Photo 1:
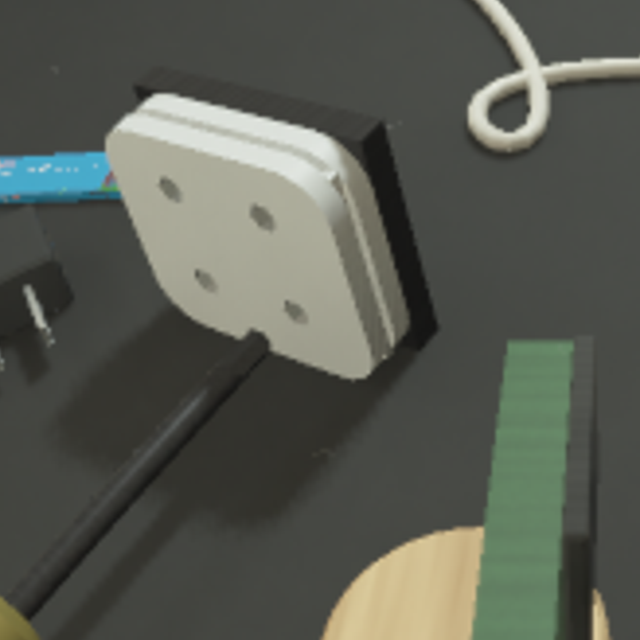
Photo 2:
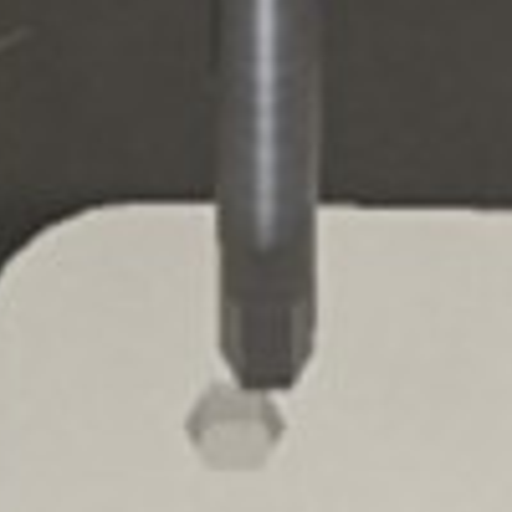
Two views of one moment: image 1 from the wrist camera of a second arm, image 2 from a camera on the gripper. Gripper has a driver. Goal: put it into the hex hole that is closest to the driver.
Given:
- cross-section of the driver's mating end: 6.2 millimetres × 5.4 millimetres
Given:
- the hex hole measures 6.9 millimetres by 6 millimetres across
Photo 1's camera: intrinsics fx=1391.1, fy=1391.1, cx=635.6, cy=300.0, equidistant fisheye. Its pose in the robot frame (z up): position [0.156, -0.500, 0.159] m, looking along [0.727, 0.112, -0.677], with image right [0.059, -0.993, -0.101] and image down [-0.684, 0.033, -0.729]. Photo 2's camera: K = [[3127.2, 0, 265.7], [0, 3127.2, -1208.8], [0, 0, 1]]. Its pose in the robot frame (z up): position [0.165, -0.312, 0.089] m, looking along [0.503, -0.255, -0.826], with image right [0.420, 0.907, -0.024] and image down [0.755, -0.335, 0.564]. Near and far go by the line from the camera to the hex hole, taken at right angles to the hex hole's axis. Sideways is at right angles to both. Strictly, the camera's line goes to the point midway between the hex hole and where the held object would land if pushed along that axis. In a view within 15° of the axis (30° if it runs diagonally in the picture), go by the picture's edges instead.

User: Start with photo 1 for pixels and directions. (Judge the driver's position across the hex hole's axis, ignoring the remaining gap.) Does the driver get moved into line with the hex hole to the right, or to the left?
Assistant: right

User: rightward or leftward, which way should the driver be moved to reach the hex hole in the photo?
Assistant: rightward

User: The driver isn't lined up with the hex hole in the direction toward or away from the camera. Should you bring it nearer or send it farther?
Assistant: Nearer

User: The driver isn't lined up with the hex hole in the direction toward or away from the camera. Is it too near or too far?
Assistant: Too far
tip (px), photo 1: (261, 339)
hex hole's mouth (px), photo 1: (296, 313)
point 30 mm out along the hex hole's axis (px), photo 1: (202, 415)
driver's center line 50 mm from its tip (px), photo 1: (97, 518)
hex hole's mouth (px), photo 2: (234, 425)
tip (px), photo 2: (266, 353)
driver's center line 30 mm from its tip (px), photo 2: (266, 74)
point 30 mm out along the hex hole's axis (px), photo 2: (231, 160)
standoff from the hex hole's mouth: 8.8 mm
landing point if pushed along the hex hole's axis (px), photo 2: (267, 426)
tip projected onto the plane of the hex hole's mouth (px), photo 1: (288, 310)
